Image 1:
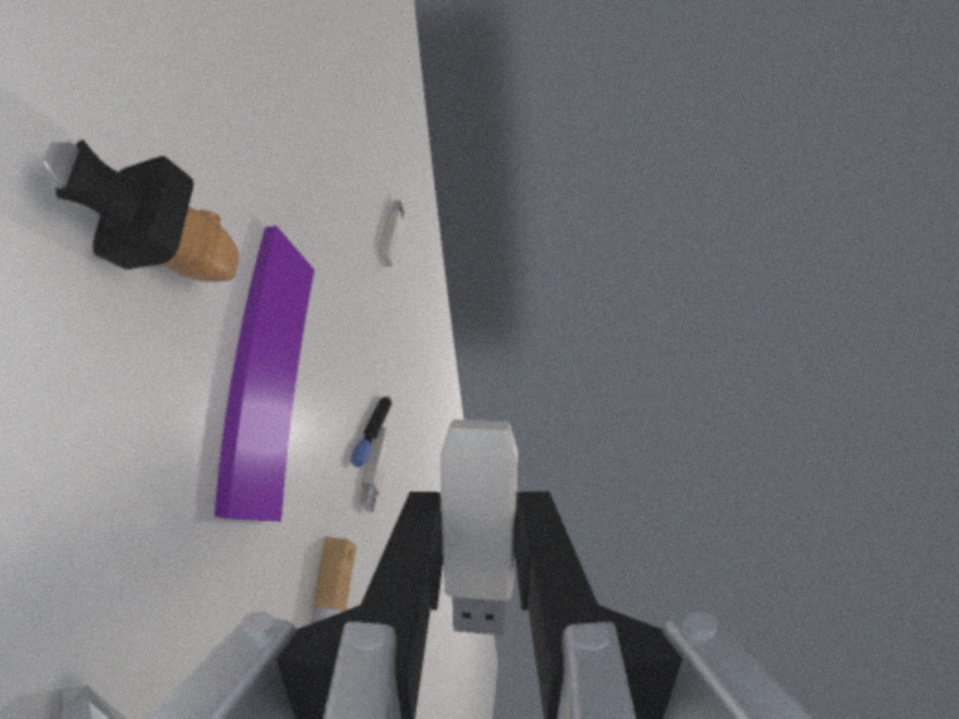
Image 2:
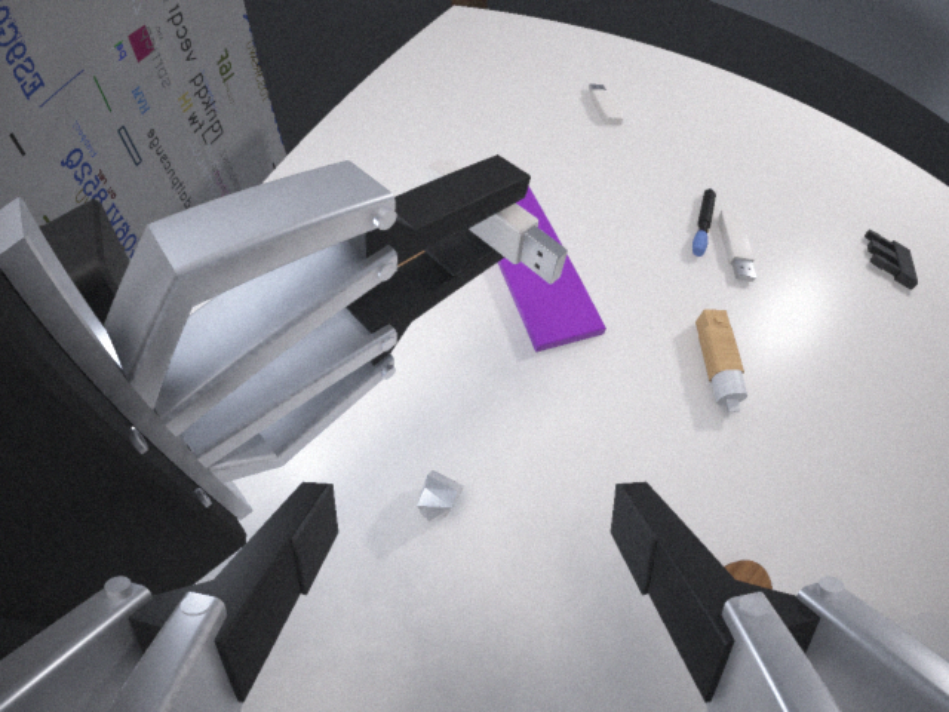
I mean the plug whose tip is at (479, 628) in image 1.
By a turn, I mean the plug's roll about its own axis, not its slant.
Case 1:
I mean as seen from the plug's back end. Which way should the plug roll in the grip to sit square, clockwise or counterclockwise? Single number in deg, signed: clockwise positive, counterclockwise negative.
-7.4

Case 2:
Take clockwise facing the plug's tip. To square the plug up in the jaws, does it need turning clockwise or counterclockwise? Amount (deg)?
7.4 deg clockwise

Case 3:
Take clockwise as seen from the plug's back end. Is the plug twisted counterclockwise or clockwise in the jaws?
Clockwise
